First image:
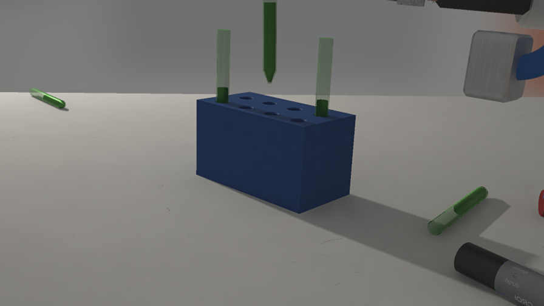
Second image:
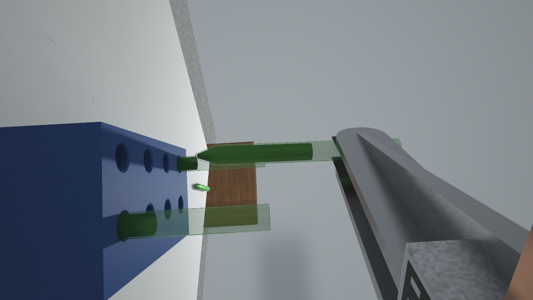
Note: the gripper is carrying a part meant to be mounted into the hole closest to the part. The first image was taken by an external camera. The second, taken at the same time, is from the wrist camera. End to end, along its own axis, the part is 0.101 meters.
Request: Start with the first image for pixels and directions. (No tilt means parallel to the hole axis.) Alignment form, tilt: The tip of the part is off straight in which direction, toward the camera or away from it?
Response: The tip is off straight by 3° toward the camera.

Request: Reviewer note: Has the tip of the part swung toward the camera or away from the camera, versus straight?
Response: The tip has swung 3° toward the camera.

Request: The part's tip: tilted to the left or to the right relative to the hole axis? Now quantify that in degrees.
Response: 2° right

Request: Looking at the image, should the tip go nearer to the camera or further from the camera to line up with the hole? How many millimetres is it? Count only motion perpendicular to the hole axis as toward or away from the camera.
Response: 0.4 mm nearer
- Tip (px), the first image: [269, 83]
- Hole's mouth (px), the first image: [270, 113]
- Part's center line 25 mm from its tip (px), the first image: [269, 48]
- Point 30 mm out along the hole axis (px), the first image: [272, 72]
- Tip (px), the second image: [195, 156]
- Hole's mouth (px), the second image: [148, 160]
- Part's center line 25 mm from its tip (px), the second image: [247, 154]
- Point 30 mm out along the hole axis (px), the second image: [211, 156]
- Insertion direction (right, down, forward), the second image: [-1.00, 0.06, -0.02]
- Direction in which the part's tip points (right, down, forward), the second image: [-1.00, 0.04, -0.08]
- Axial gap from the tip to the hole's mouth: 22.1 mm
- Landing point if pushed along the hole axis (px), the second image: [149, 158]
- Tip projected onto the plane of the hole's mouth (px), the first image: [268, 113]

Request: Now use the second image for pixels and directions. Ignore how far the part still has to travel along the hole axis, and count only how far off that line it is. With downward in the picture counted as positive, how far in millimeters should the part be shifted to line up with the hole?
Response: +0.8 mm
